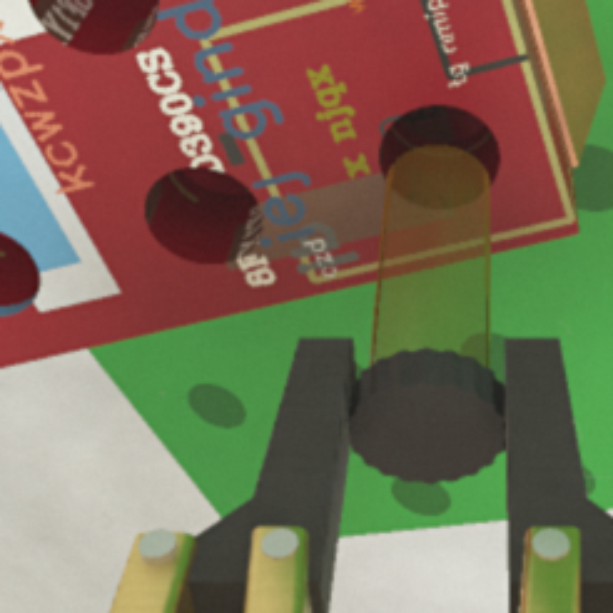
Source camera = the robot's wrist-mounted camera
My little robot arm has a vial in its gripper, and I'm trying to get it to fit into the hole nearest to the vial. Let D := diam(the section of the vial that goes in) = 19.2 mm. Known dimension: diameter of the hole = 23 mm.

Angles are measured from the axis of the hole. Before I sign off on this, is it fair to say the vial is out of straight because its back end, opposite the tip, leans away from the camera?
Yes

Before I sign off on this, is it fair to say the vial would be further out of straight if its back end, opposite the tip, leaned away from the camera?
Yes

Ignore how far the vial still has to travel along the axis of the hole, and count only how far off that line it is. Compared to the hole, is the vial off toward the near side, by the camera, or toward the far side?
Toward the far side, 1.7 mm.
